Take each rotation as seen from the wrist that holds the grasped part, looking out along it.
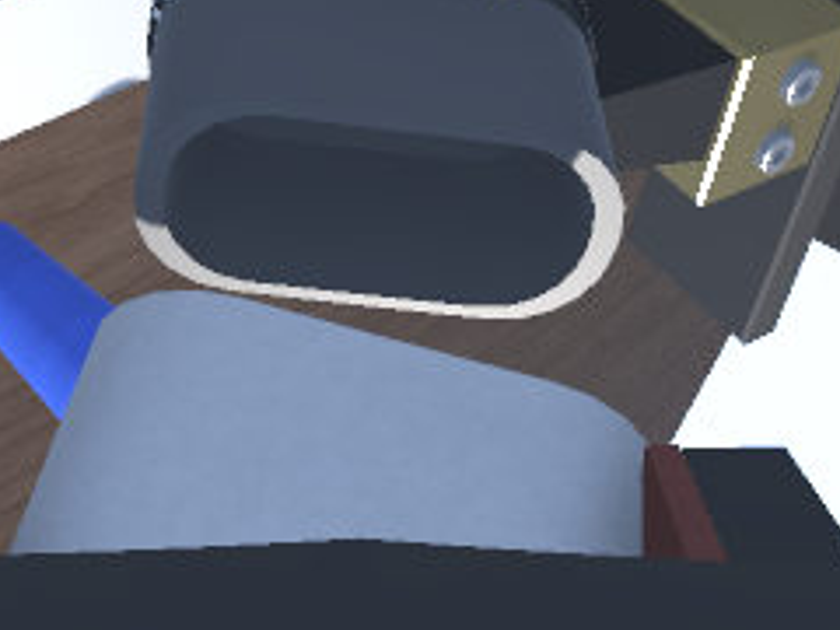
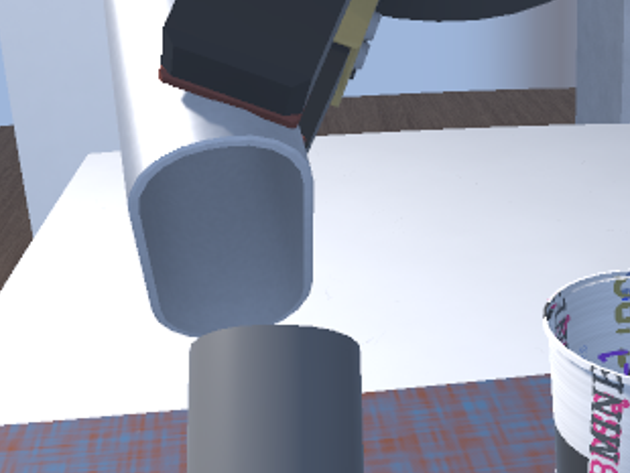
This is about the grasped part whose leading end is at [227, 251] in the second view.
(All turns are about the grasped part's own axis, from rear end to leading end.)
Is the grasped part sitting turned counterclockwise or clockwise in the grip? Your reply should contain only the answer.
clockwise

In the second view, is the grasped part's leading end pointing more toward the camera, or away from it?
toward

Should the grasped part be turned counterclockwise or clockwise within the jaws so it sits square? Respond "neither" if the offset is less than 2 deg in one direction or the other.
counterclockwise
